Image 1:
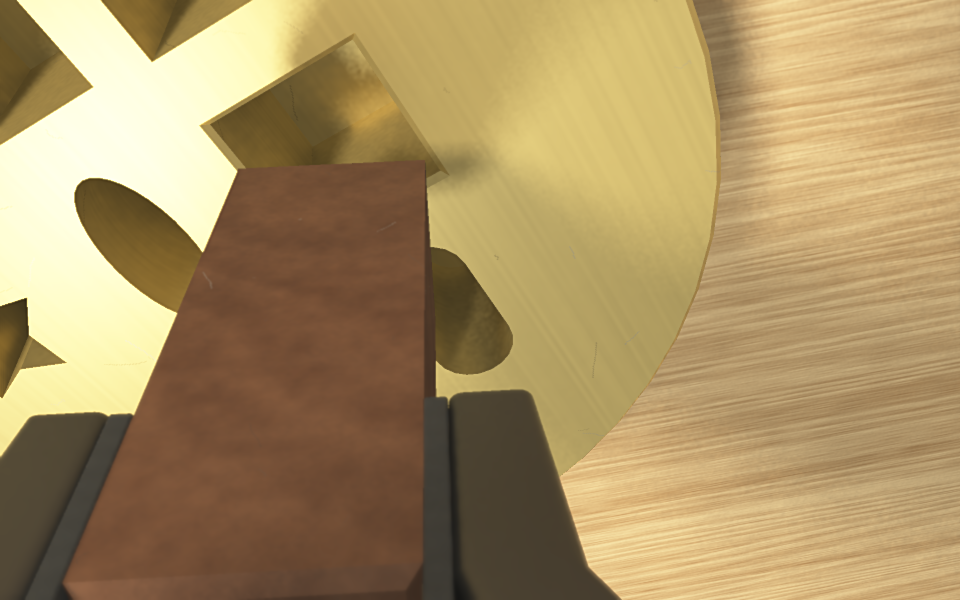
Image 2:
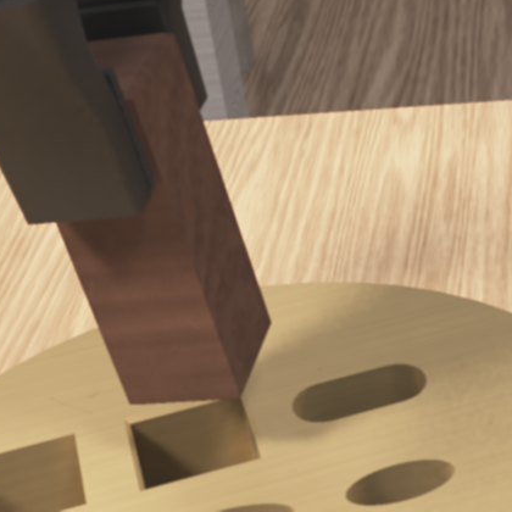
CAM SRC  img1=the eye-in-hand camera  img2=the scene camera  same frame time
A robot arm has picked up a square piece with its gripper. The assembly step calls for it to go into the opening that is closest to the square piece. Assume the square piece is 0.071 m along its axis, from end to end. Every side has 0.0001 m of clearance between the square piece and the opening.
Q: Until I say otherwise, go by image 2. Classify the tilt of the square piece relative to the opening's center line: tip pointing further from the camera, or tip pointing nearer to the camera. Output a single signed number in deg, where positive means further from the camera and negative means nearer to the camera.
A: +1
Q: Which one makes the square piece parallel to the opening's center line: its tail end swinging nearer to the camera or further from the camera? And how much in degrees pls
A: further, 1°
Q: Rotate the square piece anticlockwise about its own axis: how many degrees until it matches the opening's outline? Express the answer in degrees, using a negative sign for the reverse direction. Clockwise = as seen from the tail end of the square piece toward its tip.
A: +27
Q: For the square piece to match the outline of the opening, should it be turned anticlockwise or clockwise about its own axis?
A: anticlockwise
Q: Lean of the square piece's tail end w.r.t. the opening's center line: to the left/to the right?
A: left
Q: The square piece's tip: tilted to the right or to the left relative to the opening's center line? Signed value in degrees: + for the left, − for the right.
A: -7
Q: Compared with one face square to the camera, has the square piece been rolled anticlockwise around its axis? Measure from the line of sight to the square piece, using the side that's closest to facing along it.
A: no
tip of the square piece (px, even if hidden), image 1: (342, 242)
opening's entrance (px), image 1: (328, 151)
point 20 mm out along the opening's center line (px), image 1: (326, 224)
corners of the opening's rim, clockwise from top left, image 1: (209, 127), (352, 42), (440, 173), (307, 246)
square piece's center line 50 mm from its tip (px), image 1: (300, 501)
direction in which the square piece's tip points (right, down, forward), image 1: [-0.05, -0.52, 0.85]
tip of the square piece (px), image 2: (203, 367)
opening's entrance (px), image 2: (193, 437)
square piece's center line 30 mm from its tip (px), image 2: (159, 247)
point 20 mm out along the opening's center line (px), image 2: (175, 358)
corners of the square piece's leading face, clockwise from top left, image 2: (171, 337), (266, 331), (238, 398), (138, 404)
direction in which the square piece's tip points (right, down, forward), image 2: [0.21, 0.84, 0.51]
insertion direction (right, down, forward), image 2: [0.10, 0.88, 0.47]
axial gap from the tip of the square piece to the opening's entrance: 16.9 mm
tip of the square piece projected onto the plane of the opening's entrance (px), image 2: (218, 433)
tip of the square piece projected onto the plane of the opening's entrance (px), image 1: (342, 180)
